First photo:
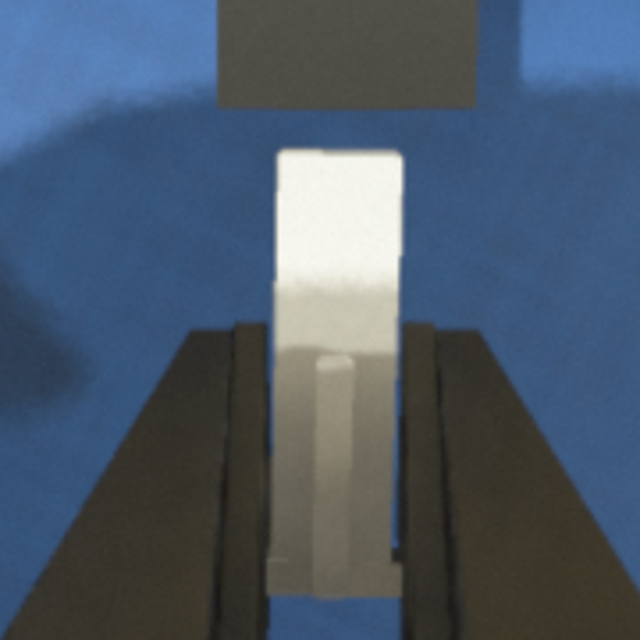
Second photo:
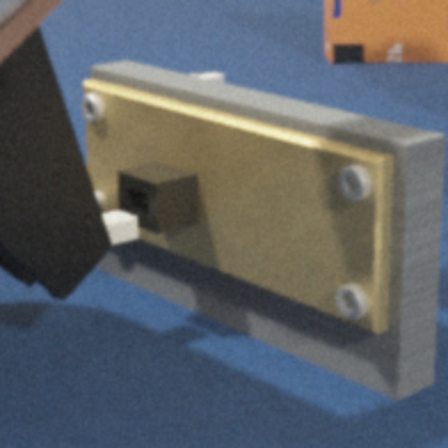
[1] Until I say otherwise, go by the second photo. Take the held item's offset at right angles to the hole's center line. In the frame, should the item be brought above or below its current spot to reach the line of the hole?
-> Above
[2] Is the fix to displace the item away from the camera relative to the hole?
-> No
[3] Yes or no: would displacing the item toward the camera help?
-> Yes
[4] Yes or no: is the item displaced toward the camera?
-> No
